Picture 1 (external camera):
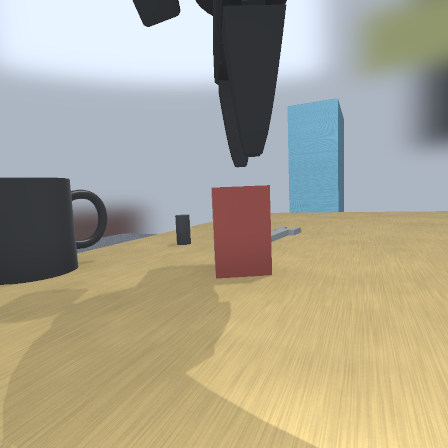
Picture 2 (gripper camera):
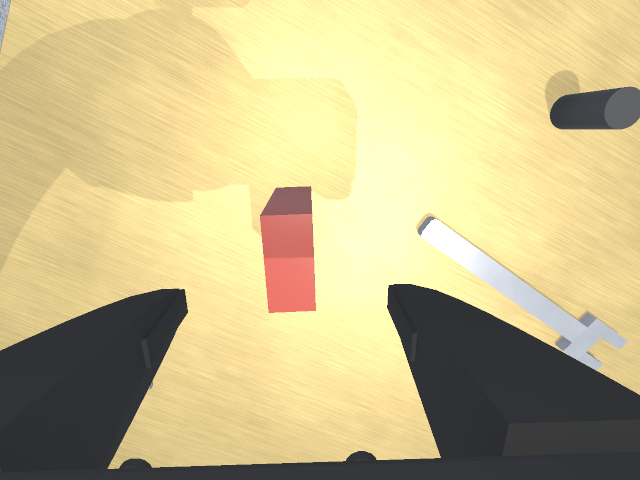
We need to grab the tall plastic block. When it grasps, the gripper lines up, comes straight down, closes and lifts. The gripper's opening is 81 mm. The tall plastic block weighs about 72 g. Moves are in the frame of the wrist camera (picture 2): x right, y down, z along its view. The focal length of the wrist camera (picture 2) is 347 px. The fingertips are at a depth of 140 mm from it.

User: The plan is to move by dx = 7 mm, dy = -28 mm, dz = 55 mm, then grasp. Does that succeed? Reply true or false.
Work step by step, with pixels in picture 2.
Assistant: Open fingertips: (237, 233) and (381, 231)
Their height above the table: 34 mm
Way in: clear.
The fingers overlap it by 41 mm from their tips.
Width at the pads: 22 mm
Once gripped, the pads press on it head-on.
Weight: about 72 g
Center of mass: (293, 240), 3 mm horizontally from the middle of where it's gripped
The pads can hold that.
Answer: true
